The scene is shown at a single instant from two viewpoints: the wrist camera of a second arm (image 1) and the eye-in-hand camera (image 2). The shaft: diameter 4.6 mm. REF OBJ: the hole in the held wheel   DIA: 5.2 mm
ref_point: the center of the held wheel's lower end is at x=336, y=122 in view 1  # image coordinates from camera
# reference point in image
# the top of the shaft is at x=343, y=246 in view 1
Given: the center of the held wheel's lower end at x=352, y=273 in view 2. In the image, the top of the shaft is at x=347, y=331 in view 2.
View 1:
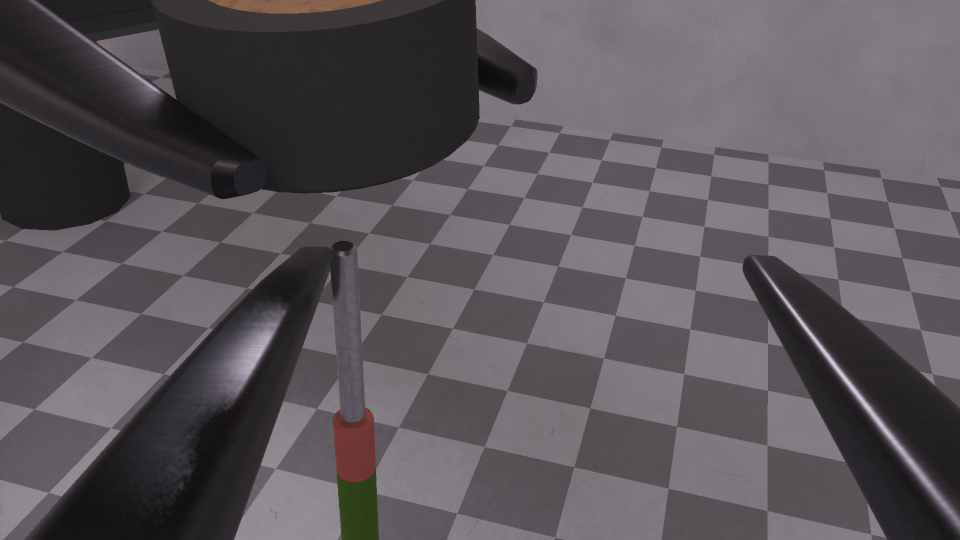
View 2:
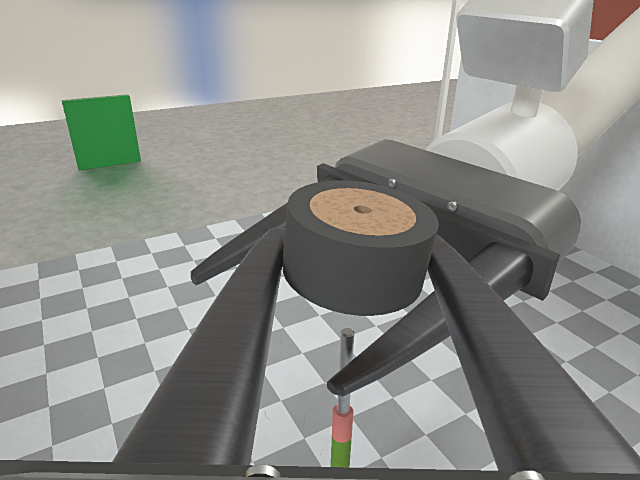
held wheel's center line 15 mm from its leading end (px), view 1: x=322, y=24
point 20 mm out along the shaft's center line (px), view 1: x=336, y=131
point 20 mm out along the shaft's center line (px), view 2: x=350, y=280
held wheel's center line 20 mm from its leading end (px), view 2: x=361, y=215
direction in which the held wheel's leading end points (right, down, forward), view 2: [-0.11, 0.87, 0.48]
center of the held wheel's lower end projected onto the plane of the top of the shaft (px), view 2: x=348, y=329
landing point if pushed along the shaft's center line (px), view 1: x=343, y=248
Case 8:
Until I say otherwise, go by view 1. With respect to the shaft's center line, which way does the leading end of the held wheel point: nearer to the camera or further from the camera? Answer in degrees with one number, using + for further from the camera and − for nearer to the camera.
3.2
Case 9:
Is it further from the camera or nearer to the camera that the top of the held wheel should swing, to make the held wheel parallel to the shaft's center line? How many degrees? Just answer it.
further, 3.2°
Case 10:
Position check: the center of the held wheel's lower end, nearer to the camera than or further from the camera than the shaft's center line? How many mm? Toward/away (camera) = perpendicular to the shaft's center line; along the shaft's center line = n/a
nearer, 1.0 mm
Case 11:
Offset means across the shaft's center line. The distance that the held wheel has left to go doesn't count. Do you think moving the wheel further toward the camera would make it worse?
Yes
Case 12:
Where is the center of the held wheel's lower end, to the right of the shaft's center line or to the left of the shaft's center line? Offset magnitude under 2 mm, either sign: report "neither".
neither
